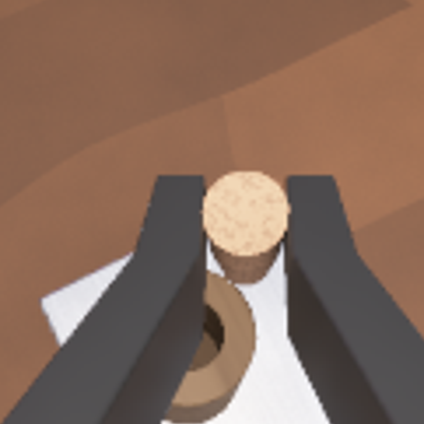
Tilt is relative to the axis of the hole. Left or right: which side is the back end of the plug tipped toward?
Left
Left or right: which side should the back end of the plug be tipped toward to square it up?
Right
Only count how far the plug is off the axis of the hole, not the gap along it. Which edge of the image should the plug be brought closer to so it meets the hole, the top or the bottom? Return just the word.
bottom
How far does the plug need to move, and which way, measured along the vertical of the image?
15 mm toward the bottom
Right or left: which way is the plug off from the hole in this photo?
It's off to the right.
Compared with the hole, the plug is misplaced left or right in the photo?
Right
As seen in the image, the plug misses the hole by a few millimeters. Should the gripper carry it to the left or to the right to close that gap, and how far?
To the left, 11 mm
